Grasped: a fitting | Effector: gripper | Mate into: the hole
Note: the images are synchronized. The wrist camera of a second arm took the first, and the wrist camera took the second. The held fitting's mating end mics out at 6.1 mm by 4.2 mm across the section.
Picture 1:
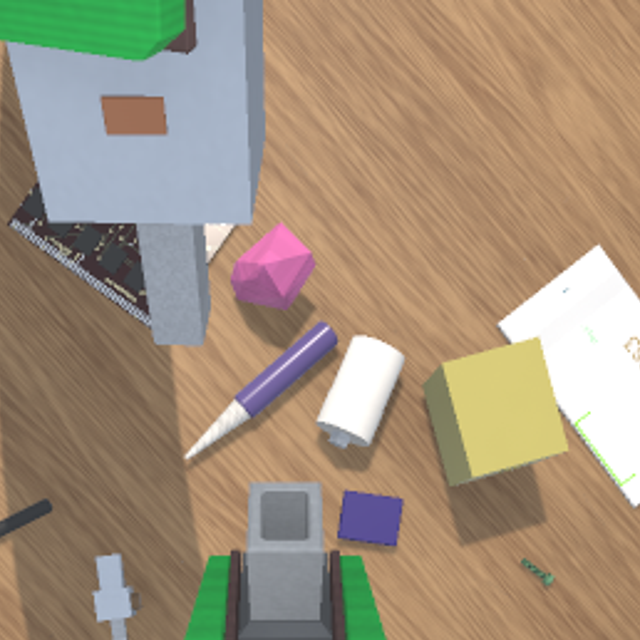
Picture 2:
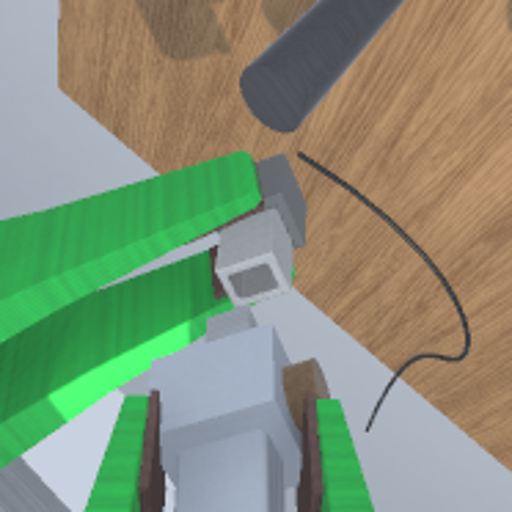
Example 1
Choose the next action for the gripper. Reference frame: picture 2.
Swing the fitting's tail end 4° left and 2° to the far side, pivoting on its tip. Twist it 2° counterclockwise, as seen from its tail end. Shift the fitting 2 mm right and 9 mm to the far side. Then guide it straight in.
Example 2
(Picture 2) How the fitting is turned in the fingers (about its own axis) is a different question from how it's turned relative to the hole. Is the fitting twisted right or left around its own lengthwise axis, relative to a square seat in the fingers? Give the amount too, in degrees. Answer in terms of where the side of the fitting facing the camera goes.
left, 23°
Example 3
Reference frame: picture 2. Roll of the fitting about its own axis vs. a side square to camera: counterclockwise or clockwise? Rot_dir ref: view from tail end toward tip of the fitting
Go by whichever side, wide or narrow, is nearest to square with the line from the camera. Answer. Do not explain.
counterclockwise
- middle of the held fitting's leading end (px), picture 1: (183, 326)
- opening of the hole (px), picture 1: (285, 513)
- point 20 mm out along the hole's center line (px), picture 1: (285, 358)
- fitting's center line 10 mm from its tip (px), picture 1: (169, 207)
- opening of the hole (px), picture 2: (253, 282)
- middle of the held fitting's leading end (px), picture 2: (233, 322)
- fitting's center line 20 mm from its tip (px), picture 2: (231, 424)
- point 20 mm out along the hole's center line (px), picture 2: (244, 365)
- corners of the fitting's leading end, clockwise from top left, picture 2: (206, 317), (248, 304), (259, 327), (218, 340)
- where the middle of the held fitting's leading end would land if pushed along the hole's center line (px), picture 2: (244, 233)
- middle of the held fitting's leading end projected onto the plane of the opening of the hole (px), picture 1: (204, 497)
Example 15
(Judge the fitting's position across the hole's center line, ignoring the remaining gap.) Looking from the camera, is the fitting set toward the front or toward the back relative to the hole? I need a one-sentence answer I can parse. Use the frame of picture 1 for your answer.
It is set toward the back.
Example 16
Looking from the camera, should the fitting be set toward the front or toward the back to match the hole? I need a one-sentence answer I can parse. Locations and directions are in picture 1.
It should be set toward the front.
